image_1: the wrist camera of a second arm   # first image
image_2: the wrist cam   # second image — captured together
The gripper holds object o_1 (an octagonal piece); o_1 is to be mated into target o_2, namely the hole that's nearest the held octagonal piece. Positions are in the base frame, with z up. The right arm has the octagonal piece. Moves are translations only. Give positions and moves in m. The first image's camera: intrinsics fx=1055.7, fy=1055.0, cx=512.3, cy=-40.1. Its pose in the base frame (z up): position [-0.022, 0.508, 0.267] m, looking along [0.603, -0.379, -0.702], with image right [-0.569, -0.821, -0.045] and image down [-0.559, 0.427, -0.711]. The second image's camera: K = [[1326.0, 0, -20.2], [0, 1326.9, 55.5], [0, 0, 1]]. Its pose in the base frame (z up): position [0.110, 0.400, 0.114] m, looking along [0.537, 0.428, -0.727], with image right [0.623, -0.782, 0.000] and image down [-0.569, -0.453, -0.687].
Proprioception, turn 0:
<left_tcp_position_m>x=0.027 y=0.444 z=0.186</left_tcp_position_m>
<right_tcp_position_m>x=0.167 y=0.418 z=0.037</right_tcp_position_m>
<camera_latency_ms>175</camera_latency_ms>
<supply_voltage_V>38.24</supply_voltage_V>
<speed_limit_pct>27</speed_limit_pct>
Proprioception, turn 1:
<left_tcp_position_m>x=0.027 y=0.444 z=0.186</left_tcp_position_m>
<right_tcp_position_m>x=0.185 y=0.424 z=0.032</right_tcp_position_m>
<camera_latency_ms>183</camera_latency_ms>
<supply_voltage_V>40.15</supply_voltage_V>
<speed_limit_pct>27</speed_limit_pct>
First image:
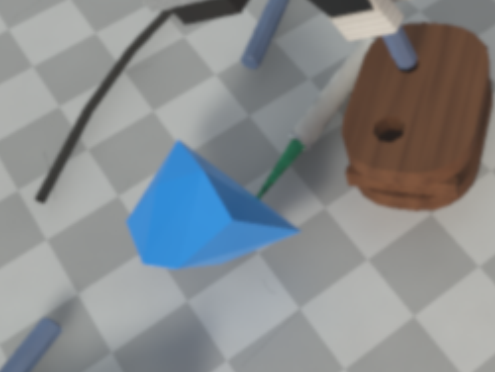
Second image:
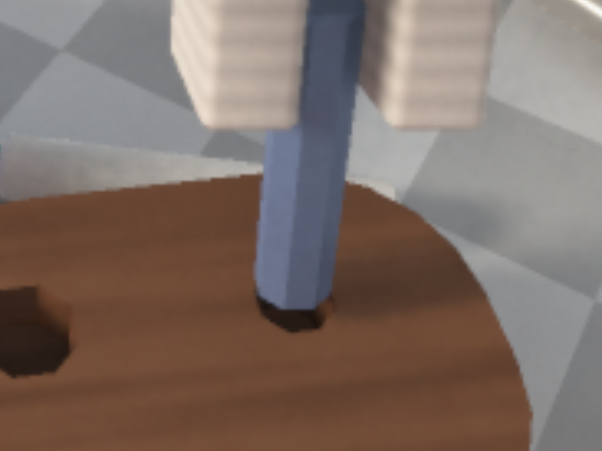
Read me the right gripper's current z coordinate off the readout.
0.032
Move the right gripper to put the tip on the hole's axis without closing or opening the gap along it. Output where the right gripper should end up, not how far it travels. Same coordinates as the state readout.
x=0.185 y=0.424 z=0.032
